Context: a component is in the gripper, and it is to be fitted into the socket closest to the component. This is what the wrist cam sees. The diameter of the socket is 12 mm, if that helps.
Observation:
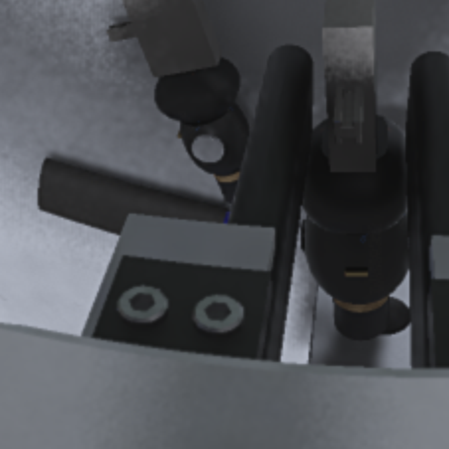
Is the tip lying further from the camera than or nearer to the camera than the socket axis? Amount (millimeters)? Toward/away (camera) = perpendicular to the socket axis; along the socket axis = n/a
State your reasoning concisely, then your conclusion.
Tip at (361, 321), socket at (384, 314)
Gap along the axis ≈ 2.6 mm
Pushed straight in, it lands at (360, 329)
Its miss has a component of 16.6 px nearer to the camera
Scale that way ≈ 3.35 px/mm
Offset = 16.6 / 3.35 = 5.0 mm
Final answer: 5.0 mm nearer
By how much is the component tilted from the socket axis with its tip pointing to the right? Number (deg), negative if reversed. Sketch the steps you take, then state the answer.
Tip at (361, 321)
50 mm back along its center line: (355, 137)
If it were straight, that would be at (381, 138)
The difference has a component of 25.7 px to the left
At about 5.67 px/mm, that's 25.7 / 5.67 = 4.5 mm
Its tail end leans asin(4.5 / 50) = 5° that way, so its tip points to the right
Final answer: 5
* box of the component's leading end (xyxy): [335, 303, 387, 340]
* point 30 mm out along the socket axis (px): (397, 216)
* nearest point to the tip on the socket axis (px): (385, 307)
